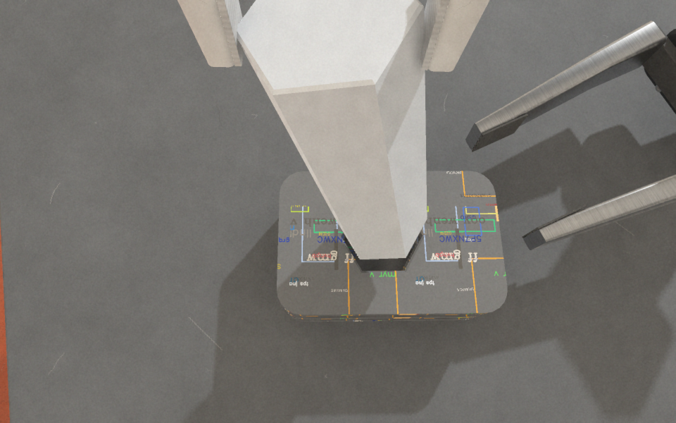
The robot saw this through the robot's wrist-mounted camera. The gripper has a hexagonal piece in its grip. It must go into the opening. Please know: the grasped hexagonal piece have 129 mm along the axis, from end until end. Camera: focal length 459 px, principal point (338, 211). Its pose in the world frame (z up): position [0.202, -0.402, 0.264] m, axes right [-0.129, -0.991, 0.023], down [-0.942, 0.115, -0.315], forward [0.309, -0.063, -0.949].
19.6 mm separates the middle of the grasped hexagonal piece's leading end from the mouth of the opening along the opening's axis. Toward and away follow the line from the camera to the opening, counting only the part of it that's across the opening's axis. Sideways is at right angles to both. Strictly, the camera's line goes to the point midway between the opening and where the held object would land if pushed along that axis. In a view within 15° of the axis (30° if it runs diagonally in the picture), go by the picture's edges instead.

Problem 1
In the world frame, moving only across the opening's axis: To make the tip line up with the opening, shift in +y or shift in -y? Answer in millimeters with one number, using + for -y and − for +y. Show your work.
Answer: Move right ≈ 2.5 mm, along [-0.51, -0.86, 0.00]
Move away from the camera ≈ -0.1 mm, along [0.86, -0.51, 0.00]
y: 2.5 × -0.86 + -0.1 × -0.51 = -2.1 mm
=> 2.1
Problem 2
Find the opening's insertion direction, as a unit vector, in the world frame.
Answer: [0.00, 0.00, -1.00]
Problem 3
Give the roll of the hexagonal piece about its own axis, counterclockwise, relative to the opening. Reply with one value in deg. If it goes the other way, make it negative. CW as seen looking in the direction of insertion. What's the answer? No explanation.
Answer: -1
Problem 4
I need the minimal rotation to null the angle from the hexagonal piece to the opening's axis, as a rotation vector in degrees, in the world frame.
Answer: [11, -4, 0]
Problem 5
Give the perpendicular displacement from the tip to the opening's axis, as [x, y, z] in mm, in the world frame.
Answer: [-1.4, -2.1, 0.0]
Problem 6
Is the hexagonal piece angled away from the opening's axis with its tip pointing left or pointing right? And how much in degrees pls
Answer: right, 12°
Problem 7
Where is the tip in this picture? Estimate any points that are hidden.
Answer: (381, 221)
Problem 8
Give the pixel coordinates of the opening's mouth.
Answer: (382, 235)
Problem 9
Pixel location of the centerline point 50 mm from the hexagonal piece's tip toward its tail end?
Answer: (369, 176)
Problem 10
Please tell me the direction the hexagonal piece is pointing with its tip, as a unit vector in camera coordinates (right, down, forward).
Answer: [0.18, 0.36, 0.92]
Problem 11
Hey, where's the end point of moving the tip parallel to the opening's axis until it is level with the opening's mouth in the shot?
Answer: (377, 233)
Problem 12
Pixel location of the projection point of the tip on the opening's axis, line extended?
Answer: (386, 224)
